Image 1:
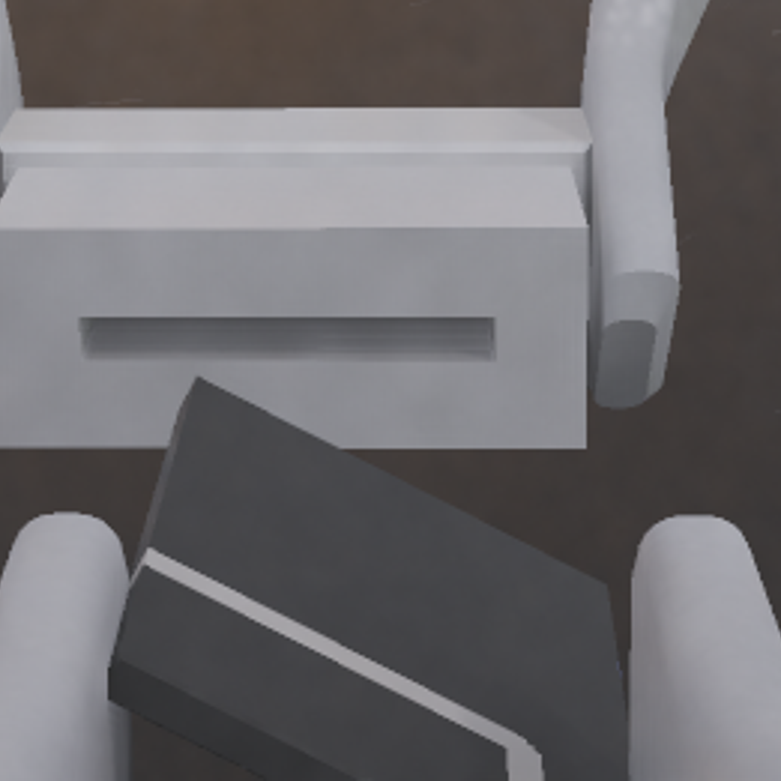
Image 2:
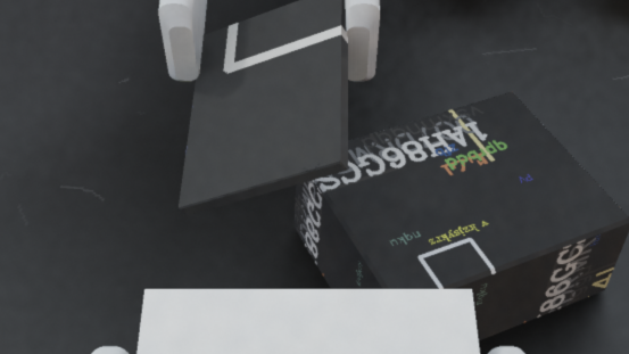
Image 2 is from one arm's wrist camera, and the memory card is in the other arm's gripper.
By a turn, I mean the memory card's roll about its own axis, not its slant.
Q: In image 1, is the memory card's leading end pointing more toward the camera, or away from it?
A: Away
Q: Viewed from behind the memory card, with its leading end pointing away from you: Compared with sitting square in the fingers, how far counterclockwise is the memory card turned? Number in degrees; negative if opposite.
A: -28
